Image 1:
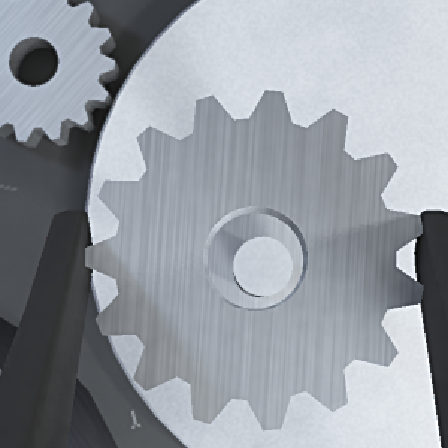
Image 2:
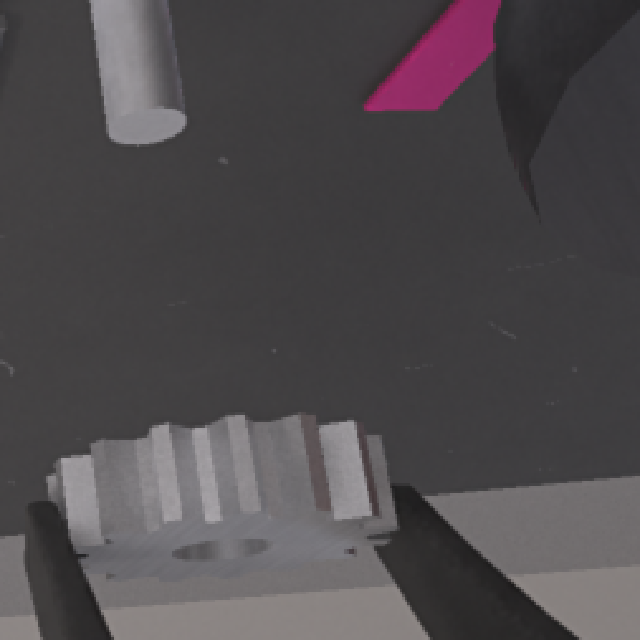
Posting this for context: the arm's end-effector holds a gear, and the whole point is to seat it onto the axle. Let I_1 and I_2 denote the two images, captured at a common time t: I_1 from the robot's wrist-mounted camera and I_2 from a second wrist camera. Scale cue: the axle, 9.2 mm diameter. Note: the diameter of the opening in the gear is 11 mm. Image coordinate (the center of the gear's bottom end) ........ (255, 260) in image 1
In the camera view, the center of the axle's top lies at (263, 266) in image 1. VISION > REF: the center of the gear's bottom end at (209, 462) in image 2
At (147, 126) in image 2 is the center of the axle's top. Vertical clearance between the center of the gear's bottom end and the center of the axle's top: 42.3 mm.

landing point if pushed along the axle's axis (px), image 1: (254, 266)
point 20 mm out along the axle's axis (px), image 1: (264, 263)
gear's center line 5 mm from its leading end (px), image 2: (215, 505)
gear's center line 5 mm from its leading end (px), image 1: (255, 259)
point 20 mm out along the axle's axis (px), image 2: (169, 278)
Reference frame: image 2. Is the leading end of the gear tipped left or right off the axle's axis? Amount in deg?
0°
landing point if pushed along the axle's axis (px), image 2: (158, 125)
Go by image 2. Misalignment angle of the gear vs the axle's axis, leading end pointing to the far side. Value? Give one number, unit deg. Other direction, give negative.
0
